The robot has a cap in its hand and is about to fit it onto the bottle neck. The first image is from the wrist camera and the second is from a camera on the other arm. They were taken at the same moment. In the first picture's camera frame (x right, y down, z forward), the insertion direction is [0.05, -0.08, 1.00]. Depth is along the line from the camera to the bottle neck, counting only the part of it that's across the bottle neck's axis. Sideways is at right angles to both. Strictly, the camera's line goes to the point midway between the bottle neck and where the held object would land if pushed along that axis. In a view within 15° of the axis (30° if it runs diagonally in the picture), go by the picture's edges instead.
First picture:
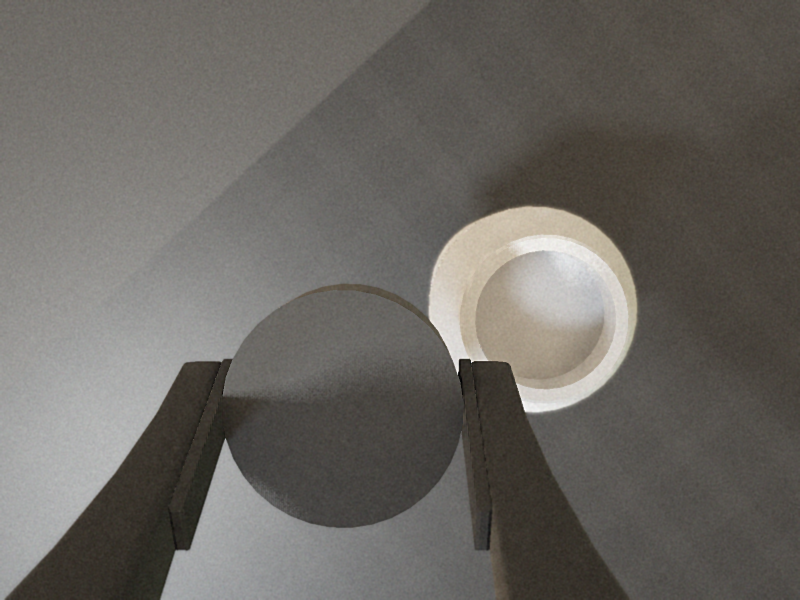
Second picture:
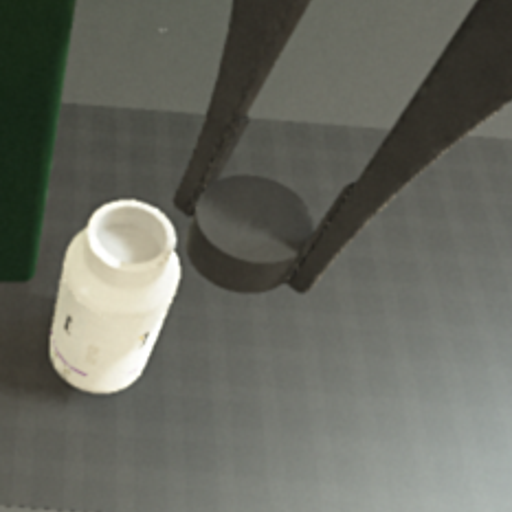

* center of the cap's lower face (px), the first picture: (349, 389)
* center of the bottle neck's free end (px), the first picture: (545, 320)
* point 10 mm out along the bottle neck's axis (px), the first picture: (554, 327)
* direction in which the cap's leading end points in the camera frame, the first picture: [0.00, -0.08, 1.00]
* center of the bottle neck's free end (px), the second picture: (131, 234)
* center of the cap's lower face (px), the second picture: (240, 249)
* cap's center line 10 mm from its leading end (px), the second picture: (250, 227)
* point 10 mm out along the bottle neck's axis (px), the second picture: (137, 213)
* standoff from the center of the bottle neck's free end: 13.6 mm
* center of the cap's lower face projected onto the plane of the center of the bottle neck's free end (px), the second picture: (226, 276)
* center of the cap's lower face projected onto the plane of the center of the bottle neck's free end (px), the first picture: (358, 373)

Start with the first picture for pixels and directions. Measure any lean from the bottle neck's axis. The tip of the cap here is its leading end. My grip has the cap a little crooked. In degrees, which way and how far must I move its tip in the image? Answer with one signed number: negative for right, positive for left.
-3°

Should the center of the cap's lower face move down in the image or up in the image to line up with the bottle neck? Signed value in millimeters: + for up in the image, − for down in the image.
9.1

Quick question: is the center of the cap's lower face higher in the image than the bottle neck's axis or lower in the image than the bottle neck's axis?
lower
